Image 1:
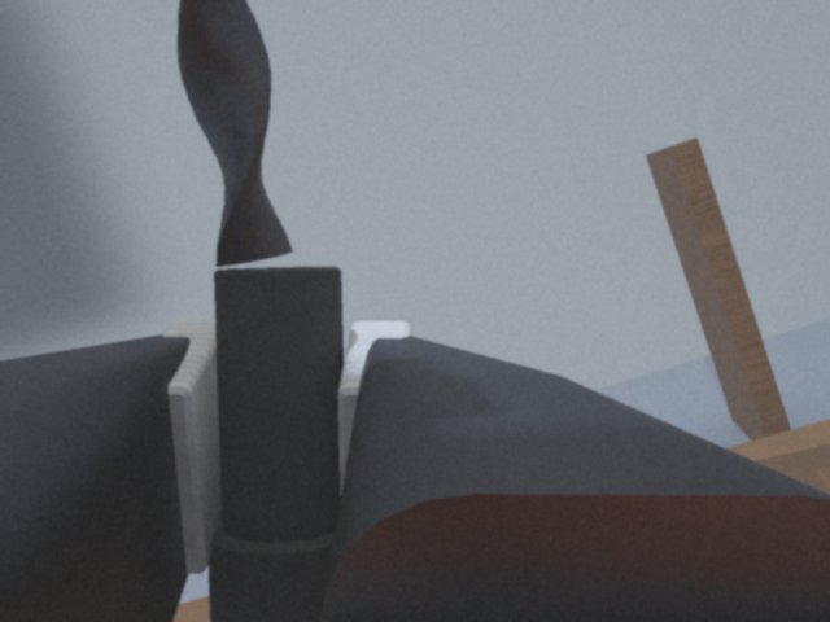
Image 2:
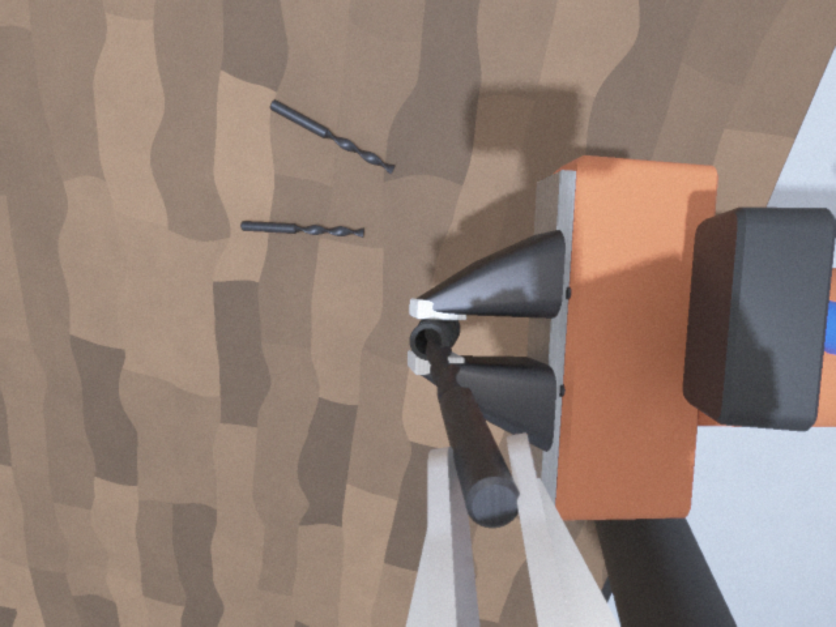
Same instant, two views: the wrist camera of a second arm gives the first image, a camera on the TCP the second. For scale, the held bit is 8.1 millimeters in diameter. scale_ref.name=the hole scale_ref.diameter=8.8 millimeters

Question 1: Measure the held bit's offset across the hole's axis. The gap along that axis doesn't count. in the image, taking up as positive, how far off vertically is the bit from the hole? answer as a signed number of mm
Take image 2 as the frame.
-2 mm
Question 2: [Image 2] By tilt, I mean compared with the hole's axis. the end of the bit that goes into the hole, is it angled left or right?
left
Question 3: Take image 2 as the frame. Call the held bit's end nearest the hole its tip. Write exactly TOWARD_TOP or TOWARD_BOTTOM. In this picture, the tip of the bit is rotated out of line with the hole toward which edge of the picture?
TOWARD_TOP
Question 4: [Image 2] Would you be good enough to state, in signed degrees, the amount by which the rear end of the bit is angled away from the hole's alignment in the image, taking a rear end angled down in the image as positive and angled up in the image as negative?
+5°
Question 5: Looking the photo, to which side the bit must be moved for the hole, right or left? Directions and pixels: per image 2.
Left
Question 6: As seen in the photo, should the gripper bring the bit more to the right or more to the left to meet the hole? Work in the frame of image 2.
It should bring it more to the left.
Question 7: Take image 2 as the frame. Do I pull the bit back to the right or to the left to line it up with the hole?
left
